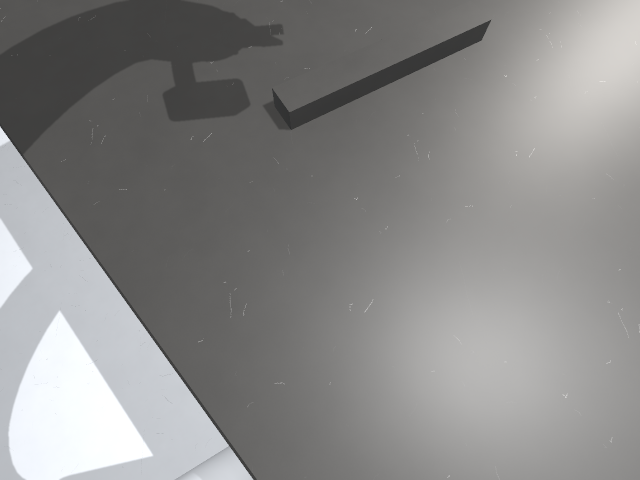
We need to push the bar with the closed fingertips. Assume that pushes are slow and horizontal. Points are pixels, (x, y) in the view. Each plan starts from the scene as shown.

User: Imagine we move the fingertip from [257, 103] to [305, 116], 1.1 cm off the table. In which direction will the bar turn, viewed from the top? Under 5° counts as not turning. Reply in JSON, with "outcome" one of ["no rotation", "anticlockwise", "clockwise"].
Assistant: {"outcome": "anticlockwise"}

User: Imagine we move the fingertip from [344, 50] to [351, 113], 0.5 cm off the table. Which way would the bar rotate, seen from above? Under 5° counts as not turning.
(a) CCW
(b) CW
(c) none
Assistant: a

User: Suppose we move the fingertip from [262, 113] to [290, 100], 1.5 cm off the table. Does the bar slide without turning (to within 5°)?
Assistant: Yes.

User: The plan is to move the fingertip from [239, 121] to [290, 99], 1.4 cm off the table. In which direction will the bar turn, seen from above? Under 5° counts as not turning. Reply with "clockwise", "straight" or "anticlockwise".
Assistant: straight

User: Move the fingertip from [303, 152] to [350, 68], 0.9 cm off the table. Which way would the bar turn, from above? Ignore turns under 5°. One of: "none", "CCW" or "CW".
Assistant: CW

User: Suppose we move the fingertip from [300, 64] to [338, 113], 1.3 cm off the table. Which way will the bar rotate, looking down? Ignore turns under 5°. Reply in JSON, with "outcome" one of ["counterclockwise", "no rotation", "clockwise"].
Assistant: {"outcome": "counterclockwise"}

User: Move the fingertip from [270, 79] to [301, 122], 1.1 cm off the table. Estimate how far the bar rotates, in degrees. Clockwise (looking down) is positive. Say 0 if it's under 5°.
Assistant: -18

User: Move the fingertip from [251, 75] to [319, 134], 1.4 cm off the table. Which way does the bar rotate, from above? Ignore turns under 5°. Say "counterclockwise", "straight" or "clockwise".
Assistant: counterclockwise
